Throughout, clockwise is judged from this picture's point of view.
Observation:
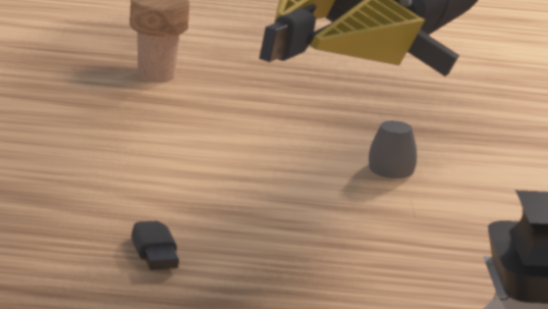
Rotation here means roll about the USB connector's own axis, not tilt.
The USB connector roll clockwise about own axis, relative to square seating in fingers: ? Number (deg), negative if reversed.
-16
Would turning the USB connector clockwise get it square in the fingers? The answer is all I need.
Yes
